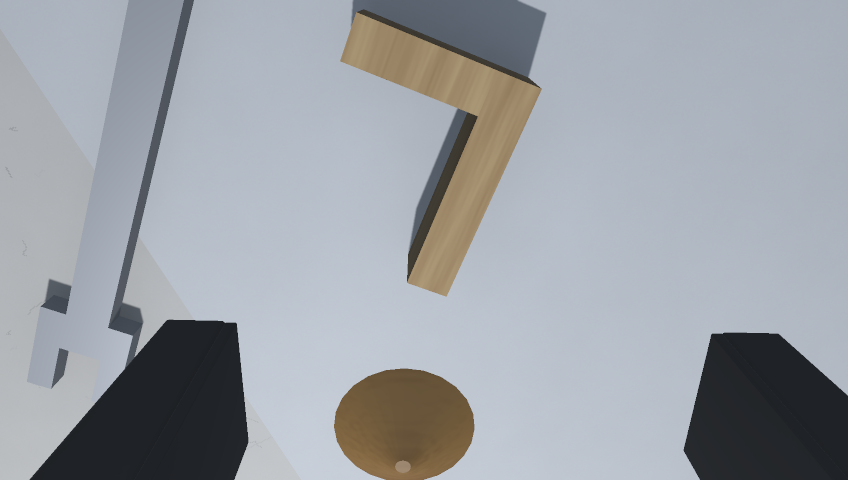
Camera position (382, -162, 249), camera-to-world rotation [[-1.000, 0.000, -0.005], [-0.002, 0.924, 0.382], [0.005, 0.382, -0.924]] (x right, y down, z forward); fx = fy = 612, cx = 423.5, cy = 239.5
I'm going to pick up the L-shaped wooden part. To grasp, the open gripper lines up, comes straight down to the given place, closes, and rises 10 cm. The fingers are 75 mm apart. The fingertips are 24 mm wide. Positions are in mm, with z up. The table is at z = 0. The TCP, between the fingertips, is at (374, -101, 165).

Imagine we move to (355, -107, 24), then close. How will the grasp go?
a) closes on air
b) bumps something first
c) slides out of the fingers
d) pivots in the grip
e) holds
e

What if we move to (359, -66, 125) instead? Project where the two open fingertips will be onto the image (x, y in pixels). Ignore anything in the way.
(364, 405) and (666, 411)
